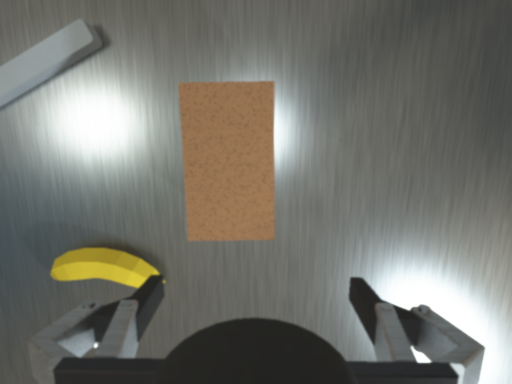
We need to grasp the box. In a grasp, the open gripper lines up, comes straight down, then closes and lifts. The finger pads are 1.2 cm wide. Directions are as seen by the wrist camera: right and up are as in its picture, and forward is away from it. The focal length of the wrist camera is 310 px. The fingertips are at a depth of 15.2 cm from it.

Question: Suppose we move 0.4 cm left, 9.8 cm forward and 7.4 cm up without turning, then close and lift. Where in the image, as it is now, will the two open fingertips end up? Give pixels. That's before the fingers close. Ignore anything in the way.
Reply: (194, 157) and (307, 159)

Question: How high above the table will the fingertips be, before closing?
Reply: 5.6 cm

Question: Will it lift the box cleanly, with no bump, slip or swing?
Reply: No.

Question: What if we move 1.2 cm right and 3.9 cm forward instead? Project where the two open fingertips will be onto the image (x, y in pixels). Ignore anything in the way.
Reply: (201, 266) and (349, 268)

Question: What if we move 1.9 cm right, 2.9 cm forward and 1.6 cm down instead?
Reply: (210, 298) and (366, 300)

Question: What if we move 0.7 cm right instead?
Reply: (177, 285) and (363, 288)

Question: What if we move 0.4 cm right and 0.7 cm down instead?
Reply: (171, 300) and (356, 302)

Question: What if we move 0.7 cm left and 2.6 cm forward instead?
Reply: (164, 272) and (322, 274)

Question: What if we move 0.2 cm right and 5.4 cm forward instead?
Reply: (190, 261) and (327, 263)

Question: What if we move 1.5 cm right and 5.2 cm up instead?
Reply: (193, 180) and (378, 182)
